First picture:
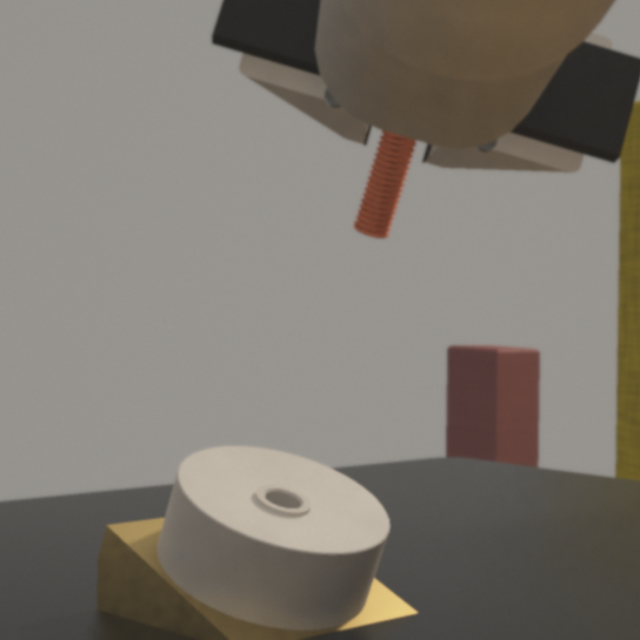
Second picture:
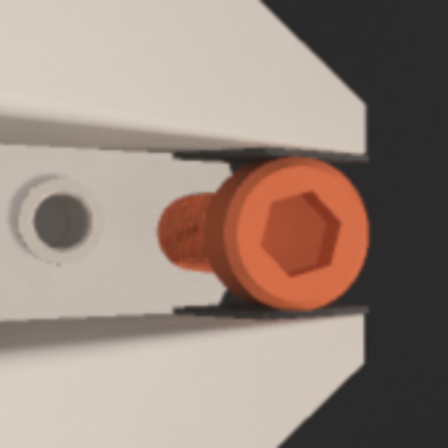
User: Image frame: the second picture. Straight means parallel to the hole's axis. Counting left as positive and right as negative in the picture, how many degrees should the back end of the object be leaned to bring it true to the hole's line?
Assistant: -2°

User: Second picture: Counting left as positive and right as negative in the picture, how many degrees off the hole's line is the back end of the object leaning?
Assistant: 2°

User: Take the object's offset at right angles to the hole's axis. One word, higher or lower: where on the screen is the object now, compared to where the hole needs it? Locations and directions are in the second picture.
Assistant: lower
